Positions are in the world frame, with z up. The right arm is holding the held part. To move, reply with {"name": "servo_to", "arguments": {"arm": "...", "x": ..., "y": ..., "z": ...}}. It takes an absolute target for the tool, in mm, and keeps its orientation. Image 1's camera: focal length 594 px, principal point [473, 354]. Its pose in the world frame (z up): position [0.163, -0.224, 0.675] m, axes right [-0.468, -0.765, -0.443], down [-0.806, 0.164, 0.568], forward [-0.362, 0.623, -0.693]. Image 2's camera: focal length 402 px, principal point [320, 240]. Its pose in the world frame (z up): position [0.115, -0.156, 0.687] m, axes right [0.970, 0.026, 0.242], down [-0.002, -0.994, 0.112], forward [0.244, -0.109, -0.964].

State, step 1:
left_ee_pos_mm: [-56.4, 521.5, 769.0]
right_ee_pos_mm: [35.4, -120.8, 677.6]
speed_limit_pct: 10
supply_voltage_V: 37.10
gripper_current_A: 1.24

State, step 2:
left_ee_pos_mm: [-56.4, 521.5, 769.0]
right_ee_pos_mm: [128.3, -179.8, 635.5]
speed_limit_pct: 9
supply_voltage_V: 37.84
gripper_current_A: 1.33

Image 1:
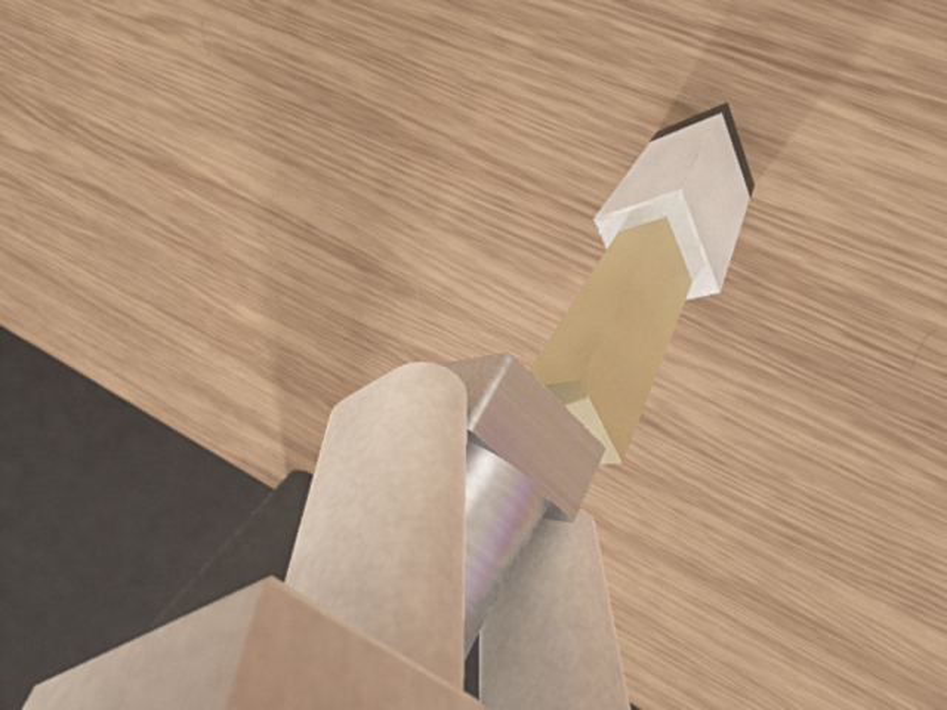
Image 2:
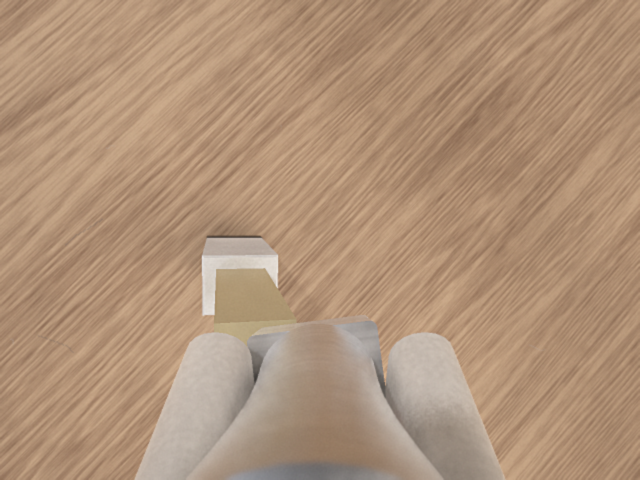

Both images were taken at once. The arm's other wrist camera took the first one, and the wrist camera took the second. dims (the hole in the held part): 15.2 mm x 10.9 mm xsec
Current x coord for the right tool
128.3
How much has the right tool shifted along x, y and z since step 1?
[92.9, -59.0, -42.1]
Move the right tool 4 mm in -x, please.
{"name": "servo_to", "arguments": {"arm": "right", "x": 124.3, "y": -179.8, "z": 635.5}}
